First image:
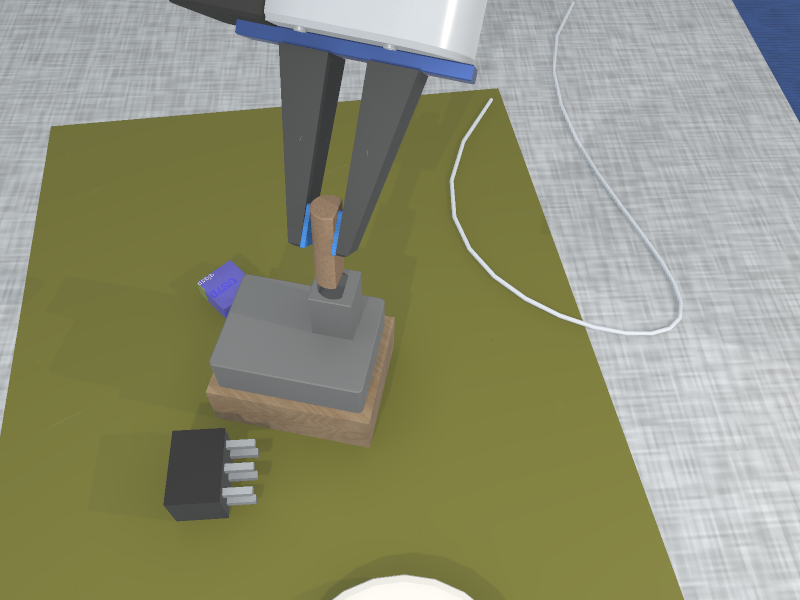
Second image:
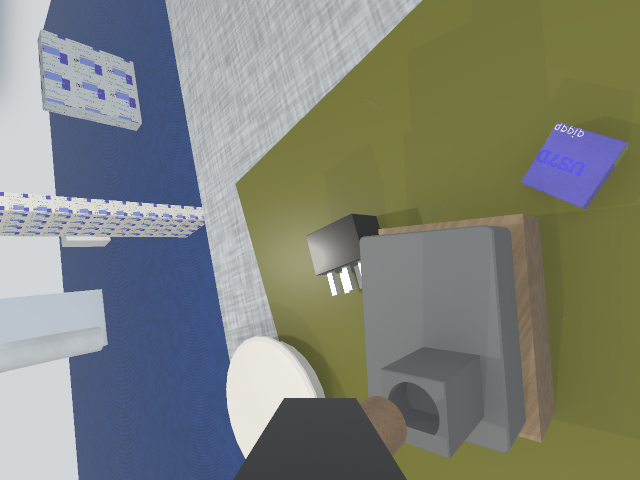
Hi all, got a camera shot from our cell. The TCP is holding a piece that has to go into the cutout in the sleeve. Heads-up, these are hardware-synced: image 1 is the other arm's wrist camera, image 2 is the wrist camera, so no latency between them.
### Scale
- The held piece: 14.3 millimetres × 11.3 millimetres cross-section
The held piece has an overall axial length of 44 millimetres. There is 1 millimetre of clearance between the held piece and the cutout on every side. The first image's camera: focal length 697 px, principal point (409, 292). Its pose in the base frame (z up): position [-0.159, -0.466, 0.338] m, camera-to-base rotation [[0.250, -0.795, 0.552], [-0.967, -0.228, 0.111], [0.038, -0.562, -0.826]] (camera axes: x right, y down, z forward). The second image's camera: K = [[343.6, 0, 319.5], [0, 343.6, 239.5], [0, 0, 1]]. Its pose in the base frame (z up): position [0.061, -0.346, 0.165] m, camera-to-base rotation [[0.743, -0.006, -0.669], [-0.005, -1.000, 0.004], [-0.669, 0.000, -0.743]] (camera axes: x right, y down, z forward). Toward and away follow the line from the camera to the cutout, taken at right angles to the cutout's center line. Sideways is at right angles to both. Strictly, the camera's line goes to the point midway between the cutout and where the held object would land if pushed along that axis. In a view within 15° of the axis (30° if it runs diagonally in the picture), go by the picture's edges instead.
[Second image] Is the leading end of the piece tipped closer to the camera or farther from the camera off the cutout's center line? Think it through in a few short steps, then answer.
Leading end at (383, 422)
10 mm back along its center line: (364, 438)
If it were straight, that would be at (362, 437)
The difference has a component of 1.5 px closer to the camera
At about 2.88 px/mm, that's 1.5 / 2.88 = 0.5 mm
Its back end leans asin(0.5 / 10) = 3° that way, so its leading end points farther from the camera
Answer: Farther

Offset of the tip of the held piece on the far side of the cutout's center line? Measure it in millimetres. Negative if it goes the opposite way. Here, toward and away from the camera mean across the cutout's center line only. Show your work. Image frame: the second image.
The second image: leading end at (383, 422), cutout at (412, 410)
The first image: leading end at (331, 277), cutout at (334, 284)
Let g be the gap along the axis, d the offset away from the second image's camera, and s the offset downward in the second image
s ≈ -2.2 mm
In the second image it looks 8.3 mm out along the axis: 0.6 g + 0.8 d + 0.01 s = 8.3
In the first image it looks 3.6 mm out along the axis: 0.57 g - 0.75 d + 0.32 s = 3.6
Solving: g = 10.7 mm, d = 2.4 mm
Answer: 2.4

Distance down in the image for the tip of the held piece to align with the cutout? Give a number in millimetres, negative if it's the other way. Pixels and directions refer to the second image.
2.2

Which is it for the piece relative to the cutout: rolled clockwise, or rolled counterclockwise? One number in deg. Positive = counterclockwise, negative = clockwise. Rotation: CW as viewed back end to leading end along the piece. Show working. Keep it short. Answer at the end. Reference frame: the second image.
Across its leading end, its midline runs from (362, 414) to (405, 430)
Matched to the cutout, that would run from (362, 416) to (405, 428)
So it's rolled about 4° clockwise
Answer: -4
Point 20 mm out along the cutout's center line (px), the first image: (332, 258)
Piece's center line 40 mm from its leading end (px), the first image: (328, 214)
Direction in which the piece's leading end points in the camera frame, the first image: [-0.06, 0.62, 0.78]
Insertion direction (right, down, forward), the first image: [-0.04, 0.56, 0.83]
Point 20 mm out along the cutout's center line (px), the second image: (374, 440)
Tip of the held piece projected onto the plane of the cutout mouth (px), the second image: (402, 407)
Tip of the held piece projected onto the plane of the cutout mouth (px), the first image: (332, 290)
